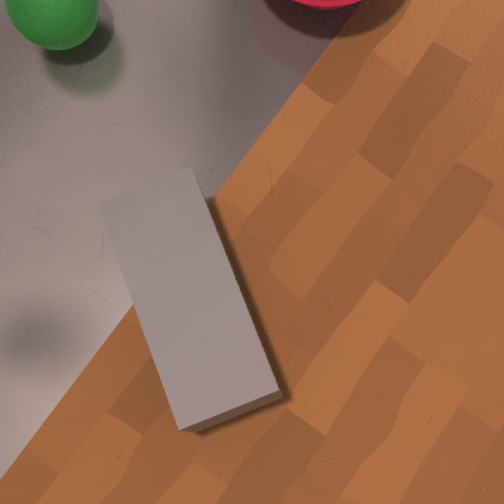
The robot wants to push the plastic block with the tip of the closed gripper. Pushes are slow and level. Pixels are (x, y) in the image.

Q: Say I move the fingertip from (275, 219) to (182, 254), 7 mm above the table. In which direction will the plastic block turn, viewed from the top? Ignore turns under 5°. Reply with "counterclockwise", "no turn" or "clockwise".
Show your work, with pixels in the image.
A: In the image, it goes mostly left.
The center of mass is at (193, 303). Projected to the push's height, it's at (197, 309).
The push's line passes above the center of mass.
Pushing left, above the center of mass, turns it counterclockwise.
Answer: counterclockwise
